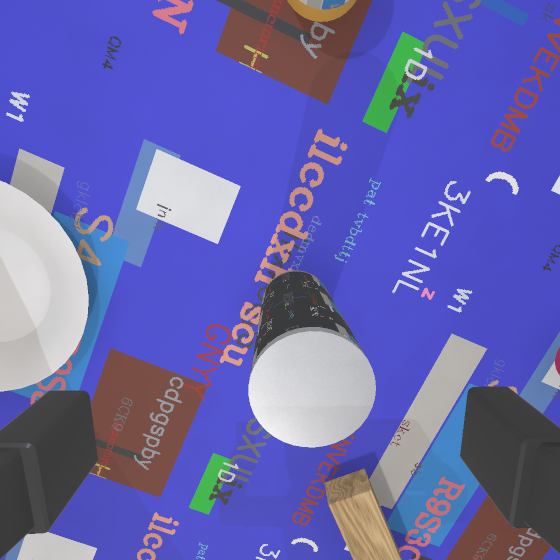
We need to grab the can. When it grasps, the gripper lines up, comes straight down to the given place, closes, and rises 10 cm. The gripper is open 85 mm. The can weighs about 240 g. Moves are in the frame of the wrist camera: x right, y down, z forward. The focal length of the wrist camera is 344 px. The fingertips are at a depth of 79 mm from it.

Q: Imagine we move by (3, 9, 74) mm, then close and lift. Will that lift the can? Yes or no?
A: Yes

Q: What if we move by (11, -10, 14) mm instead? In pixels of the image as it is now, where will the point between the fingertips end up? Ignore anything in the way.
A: (319, 365)

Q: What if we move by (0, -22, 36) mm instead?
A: (279, 315)
